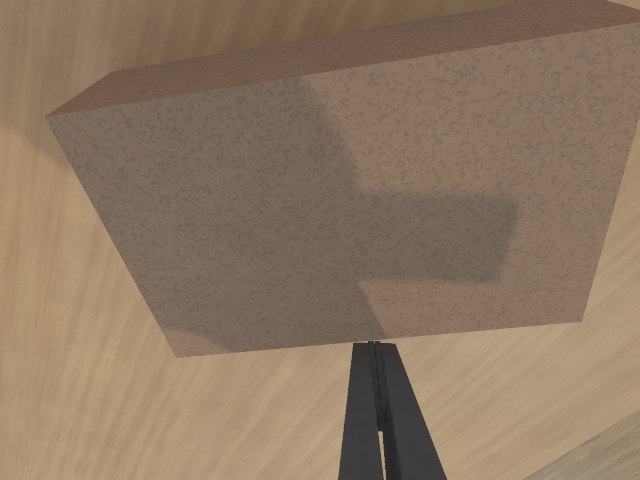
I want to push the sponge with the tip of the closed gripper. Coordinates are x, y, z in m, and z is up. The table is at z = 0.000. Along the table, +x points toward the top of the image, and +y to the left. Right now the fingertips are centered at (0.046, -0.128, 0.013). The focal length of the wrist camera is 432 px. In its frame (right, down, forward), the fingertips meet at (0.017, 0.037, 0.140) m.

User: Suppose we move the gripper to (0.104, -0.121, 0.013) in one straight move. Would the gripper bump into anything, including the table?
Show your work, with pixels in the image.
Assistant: Path of the gripper's tip: (372, 353) to (359, 198)
Height above the table: 0.013 m to 0.013 m
After 0.016 m, a finger hits the sponge at (345, 340).
Answer: Yes
